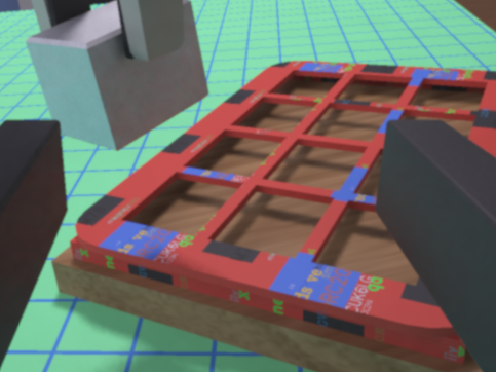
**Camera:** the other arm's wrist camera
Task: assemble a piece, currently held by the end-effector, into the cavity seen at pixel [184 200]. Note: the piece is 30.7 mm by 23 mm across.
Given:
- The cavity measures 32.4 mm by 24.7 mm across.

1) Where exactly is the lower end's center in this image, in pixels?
[134, 116]
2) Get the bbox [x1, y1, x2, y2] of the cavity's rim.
[120, 171, 244, 236]
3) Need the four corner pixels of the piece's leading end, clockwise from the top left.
[62, 134], [147, 87], [204, 97], [117, 151]
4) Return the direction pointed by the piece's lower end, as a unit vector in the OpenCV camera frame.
[0.20, 0.85, 0.49]
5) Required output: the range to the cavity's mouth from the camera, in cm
18.1 cm
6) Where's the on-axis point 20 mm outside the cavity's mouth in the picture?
[177, 140]
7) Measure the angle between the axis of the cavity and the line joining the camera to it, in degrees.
61°
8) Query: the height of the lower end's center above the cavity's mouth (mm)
36.5 mm
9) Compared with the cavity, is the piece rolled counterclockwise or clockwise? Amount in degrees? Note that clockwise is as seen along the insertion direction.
clockwise, 14°
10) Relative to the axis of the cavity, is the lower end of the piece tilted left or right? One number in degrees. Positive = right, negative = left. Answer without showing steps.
6
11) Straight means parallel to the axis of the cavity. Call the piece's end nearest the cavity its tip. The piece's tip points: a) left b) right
b
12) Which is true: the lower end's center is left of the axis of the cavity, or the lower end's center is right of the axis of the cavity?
left
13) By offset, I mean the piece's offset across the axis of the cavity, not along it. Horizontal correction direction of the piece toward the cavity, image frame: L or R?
R
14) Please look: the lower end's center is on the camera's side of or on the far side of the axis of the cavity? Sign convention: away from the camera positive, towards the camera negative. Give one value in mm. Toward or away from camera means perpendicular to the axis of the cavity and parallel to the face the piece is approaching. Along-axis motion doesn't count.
-20.0
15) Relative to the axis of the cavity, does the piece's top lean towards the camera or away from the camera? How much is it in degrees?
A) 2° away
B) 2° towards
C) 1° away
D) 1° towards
B
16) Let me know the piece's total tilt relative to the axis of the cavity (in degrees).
6°
